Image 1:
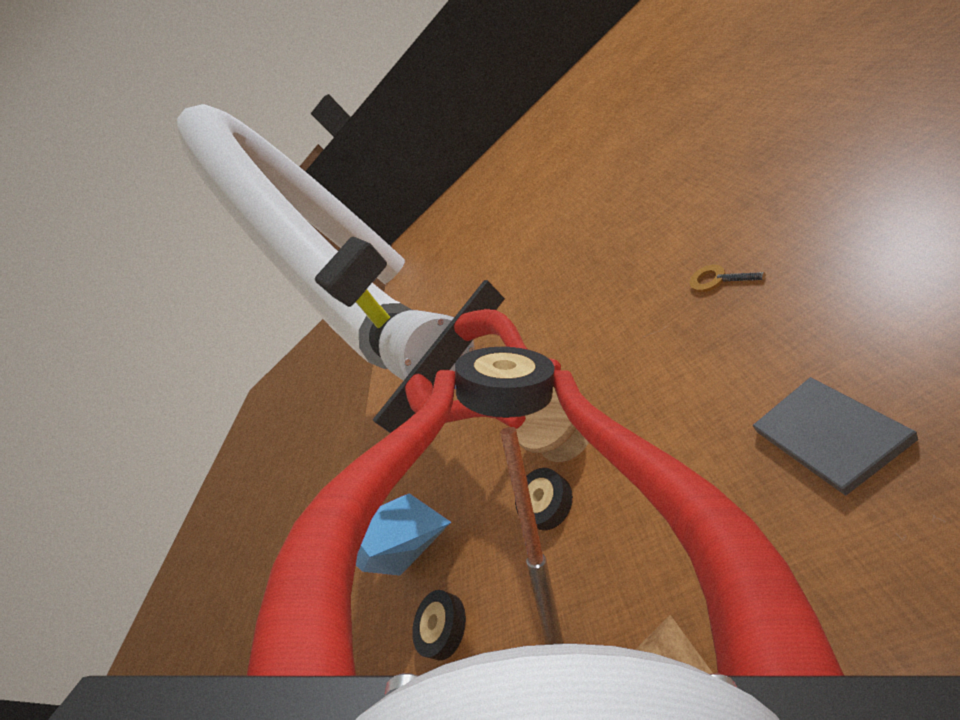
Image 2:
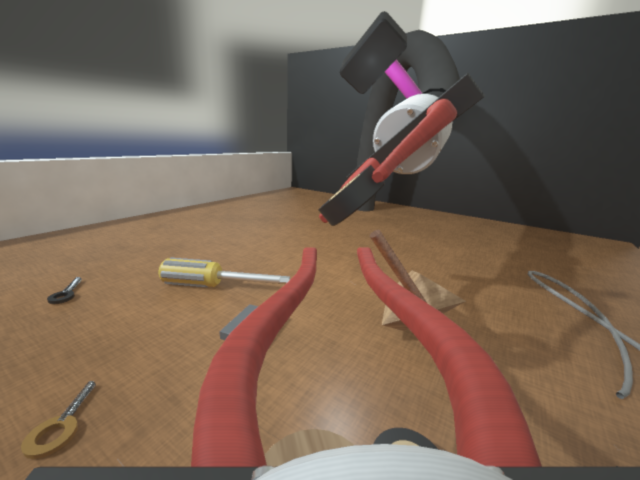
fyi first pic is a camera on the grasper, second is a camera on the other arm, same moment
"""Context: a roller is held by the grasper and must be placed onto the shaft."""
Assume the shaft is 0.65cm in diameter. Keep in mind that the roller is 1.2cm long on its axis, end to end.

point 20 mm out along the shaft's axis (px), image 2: (355, 204)
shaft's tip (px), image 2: (374, 233)
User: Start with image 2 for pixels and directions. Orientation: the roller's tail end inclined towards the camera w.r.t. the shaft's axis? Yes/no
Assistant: no
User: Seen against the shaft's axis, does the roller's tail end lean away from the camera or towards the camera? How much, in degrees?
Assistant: 13.8° away
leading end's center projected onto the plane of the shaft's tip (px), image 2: (374, 229)
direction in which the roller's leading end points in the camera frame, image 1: [0.00, 0.92, 0.40]
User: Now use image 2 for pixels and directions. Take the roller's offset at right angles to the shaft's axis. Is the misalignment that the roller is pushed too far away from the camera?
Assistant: Yes
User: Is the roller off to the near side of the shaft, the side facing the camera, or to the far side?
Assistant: far
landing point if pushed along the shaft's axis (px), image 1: (512, 434)
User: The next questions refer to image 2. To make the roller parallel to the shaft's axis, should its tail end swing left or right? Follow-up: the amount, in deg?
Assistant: 5.9° right
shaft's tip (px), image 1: (508, 430)
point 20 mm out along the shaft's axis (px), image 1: (497, 383)
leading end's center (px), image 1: (503, 393)
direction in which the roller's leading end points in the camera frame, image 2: [0.65, 0.75, 0.11]
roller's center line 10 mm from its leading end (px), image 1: (504, 369)
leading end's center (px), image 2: (358, 204)
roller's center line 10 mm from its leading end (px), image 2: (346, 190)
